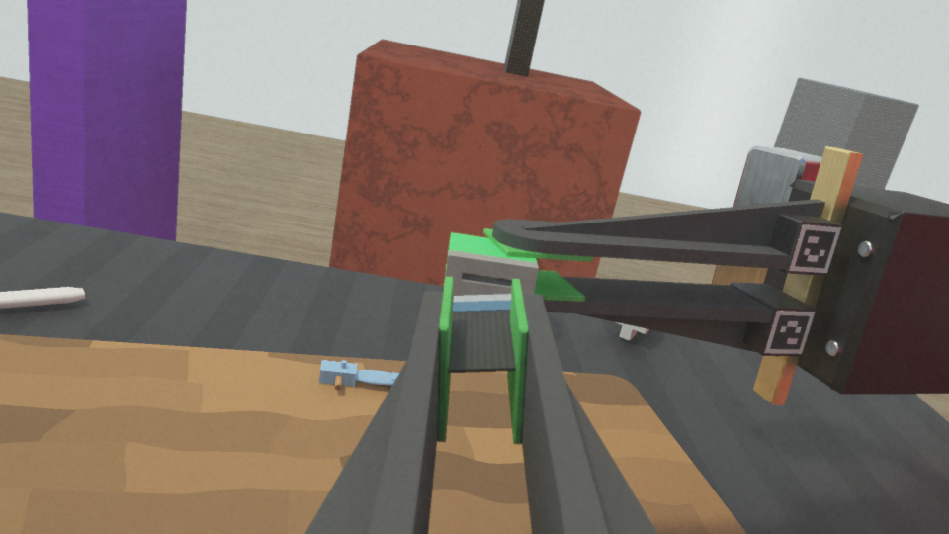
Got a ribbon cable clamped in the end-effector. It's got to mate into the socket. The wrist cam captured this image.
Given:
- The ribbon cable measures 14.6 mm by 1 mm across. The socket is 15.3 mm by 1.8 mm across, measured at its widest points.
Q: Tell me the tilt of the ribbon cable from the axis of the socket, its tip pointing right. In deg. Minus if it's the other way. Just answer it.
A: 0
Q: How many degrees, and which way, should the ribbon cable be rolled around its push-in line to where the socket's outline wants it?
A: 11° clockwise.
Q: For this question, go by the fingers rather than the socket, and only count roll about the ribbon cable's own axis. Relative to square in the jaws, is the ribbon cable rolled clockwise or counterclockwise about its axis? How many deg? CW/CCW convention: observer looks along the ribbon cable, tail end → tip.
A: counterclockwise, 4°
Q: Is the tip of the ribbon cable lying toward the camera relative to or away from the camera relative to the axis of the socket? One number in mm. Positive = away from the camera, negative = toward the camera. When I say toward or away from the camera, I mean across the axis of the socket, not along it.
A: -4.4
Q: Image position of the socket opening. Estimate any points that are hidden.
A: (490, 280)
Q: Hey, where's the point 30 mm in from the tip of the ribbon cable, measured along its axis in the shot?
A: (487, 349)
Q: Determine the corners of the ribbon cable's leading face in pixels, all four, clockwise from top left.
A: (453, 295), (516, 293), (516, 297), (453, 299)
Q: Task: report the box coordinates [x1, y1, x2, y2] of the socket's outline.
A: [461, 273, 519, 287]
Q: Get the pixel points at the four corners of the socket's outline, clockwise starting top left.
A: (462, 273), (519, 281), (518, 287), (461, 279)
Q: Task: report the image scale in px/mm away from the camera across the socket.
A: 3.6
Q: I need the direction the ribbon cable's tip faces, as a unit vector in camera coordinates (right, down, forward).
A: [0.00, -0.30, 0.96]
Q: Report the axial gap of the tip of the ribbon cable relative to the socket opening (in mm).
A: 24.7 mm
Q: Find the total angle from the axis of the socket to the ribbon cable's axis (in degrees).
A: 0°
